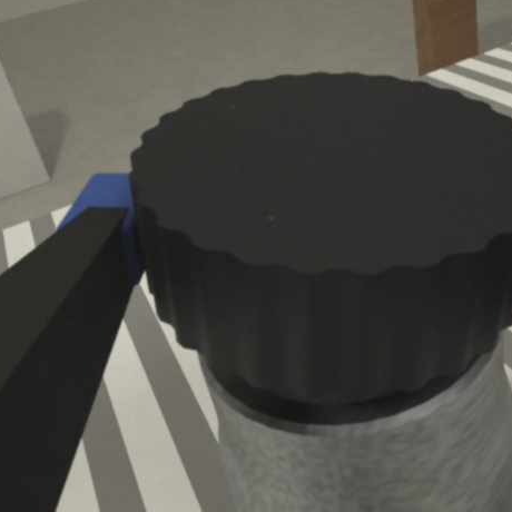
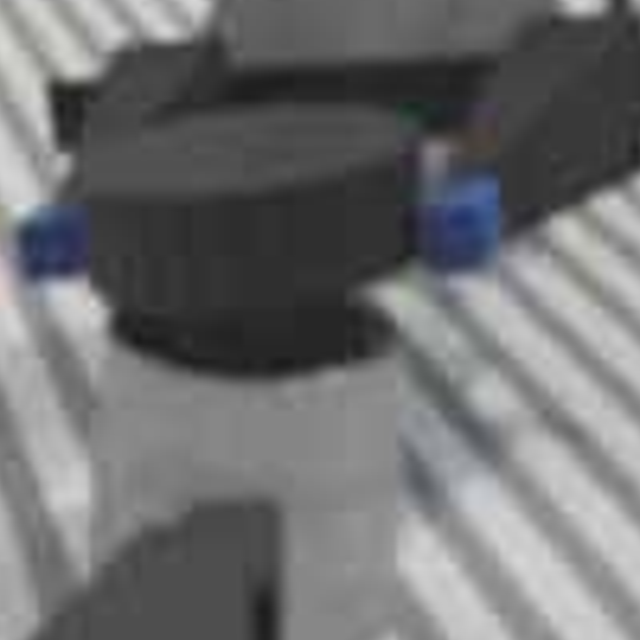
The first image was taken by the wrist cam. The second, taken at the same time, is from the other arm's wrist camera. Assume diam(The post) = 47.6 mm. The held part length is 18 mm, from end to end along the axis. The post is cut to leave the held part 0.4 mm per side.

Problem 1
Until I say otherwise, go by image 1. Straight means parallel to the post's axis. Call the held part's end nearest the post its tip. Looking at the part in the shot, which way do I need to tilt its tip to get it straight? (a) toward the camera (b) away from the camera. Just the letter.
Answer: a
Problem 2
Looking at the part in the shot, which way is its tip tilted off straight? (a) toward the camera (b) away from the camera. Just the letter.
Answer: b
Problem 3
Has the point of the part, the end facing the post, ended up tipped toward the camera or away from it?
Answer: Away from it
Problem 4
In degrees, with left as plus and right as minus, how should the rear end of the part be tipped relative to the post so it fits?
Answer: +9°
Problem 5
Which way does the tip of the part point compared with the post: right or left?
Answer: Left
